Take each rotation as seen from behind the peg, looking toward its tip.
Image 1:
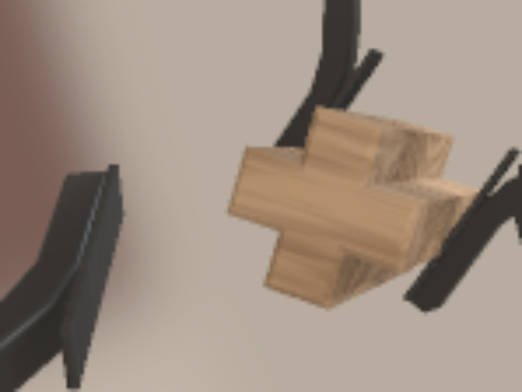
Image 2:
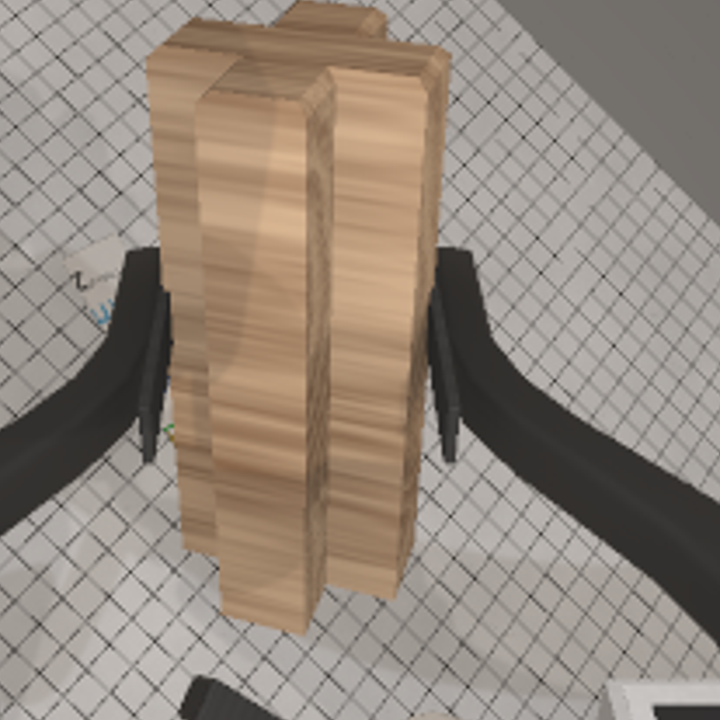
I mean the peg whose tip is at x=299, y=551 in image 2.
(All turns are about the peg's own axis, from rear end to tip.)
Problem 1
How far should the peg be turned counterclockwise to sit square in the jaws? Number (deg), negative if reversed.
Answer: 18
